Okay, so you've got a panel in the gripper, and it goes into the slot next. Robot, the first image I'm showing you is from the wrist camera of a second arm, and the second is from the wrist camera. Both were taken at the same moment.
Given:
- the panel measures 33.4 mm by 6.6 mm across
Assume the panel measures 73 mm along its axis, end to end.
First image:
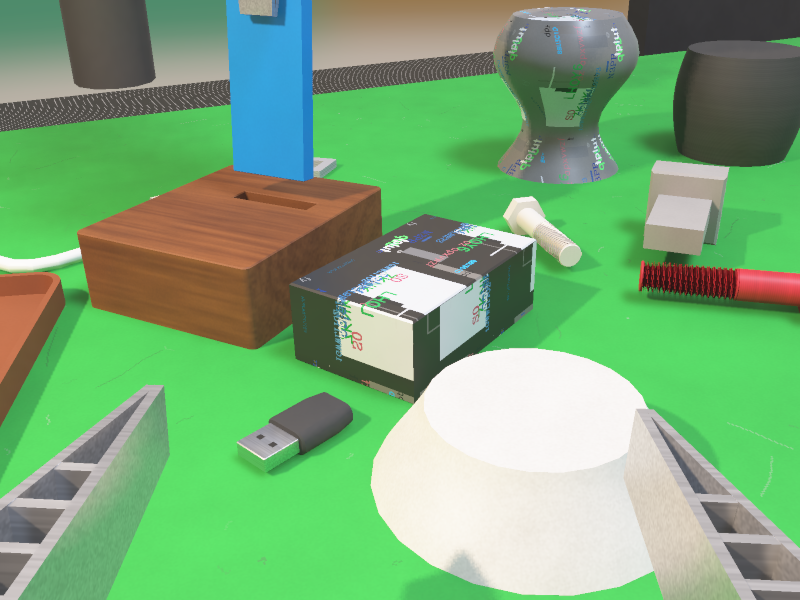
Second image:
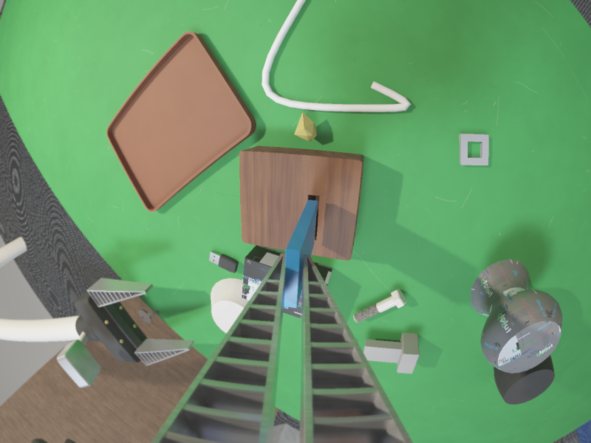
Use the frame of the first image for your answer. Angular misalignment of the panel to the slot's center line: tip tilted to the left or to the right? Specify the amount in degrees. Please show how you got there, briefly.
Tip at (273, 174)
50 mm back along its center line: (269, 40)
If it were straight, that would be at (261, 42)
The difference has a component of 8.4 px to the right
At about 2.75 px/mm, that's 8.4 / 2.75 = 3.1 mm
Its back end leans asin(3.1 / 50) = 4° that way, so its tip points to the left
Answer: 4° left
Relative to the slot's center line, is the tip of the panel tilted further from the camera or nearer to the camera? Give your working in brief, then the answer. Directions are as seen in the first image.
If it were straight, the panel would be seen about 73° from end-on
It's seen about 77° from end-on
Its back end leans 77 - 73 = 4° further from the camera, so its tip points nearer to the camera
Answer: nearer
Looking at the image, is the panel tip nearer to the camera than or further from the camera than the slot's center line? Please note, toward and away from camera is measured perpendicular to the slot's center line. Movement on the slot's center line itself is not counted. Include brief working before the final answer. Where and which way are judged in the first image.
The first image: tip at (273, 174), slot at (274, 200)
The second image: tip at (311, 222), slot at (312, 218)
Let g be the gap along the axis, d the offset away from the first image's camera, and s the offset to the right in the first image
s ≈ 0.3 mm
In the first image it looks 9.9 mm out along the axis: 0.95 g + 0.32 d = 9.9
In the second image it looks 3.1 mm out along the axis: 0.42 g - 0.81 d + 0.41 s = 3.1
Solving: g = 9.9 mm, d = 1.5 mm
Answer: further
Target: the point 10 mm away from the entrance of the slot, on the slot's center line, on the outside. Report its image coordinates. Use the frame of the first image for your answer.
(272, 175)
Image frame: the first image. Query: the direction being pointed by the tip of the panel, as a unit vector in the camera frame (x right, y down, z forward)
[-0.03, 0.93, 0.36]
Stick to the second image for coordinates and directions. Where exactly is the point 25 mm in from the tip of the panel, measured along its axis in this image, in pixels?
(306, 237)
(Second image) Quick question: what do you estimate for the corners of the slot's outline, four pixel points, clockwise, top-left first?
(308, 194), (319, 196), (316, 240), (305, 238)
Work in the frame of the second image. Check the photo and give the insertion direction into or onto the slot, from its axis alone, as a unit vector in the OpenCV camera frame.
[0.28, -0.36, 0.89]
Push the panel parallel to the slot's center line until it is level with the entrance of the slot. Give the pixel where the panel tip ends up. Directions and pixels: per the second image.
(314, 217)
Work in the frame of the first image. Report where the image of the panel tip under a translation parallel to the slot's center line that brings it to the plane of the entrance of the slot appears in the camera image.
(275, 198)
